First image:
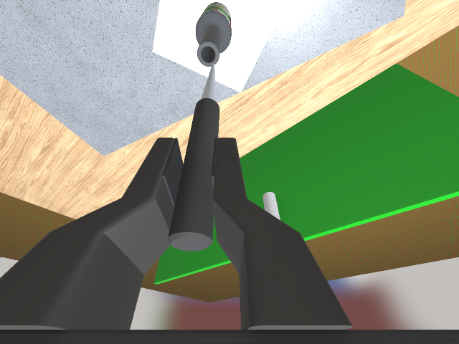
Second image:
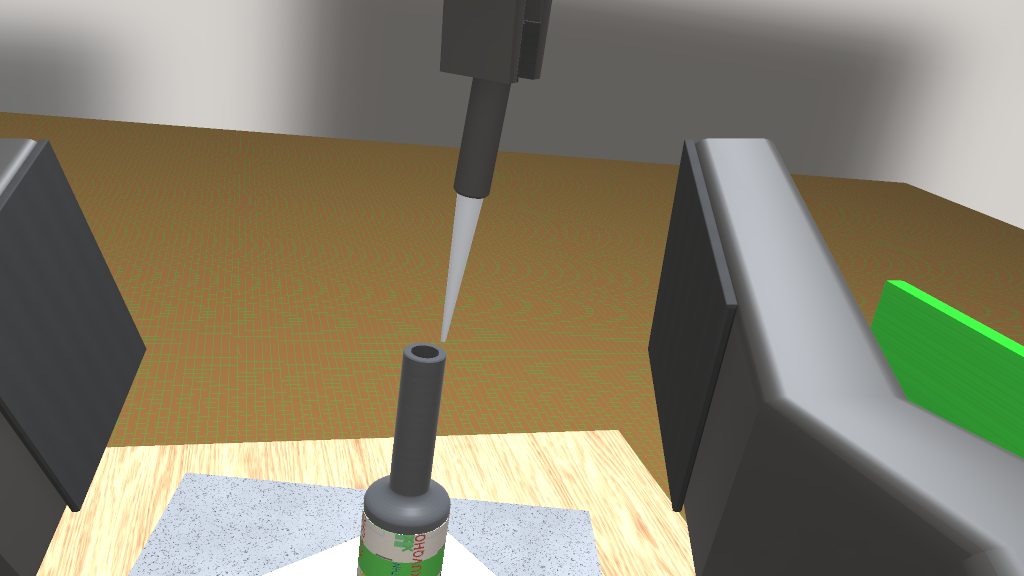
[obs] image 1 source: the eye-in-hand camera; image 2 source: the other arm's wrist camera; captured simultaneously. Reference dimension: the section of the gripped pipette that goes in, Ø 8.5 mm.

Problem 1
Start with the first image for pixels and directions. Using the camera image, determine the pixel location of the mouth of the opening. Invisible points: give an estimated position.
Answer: (208, 54)

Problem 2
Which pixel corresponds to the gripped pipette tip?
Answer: (213, 64)

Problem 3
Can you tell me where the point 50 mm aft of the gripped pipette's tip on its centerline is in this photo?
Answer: (208, 105)

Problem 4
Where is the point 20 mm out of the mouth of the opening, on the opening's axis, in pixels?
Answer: (205, 64)

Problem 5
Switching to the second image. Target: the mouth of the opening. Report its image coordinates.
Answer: (425, 351)

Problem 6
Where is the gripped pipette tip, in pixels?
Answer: (443, 340)

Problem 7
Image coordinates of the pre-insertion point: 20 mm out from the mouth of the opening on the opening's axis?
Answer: (431, 297)

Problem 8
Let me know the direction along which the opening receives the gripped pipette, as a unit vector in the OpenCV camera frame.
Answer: [-0.14, 0.92, 0.36]

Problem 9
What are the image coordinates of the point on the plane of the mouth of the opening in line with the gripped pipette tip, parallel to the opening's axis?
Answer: (441, 352)

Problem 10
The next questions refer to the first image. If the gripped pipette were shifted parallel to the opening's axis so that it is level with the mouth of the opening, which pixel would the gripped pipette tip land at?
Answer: (213, 62)

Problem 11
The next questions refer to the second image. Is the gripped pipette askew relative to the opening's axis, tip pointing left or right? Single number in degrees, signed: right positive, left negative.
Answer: -3.1

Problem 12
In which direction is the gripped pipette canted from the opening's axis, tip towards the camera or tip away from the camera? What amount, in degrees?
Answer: away, 1.4°

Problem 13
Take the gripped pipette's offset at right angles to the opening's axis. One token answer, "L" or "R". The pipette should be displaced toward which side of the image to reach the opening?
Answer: L

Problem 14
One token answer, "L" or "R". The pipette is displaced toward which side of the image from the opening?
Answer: R

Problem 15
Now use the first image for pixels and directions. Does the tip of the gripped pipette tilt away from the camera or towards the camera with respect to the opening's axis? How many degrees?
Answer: towards, 3.2°

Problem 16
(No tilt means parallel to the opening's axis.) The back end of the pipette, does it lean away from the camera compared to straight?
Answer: Yes

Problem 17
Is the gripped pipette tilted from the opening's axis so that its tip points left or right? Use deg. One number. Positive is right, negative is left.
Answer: -1.1
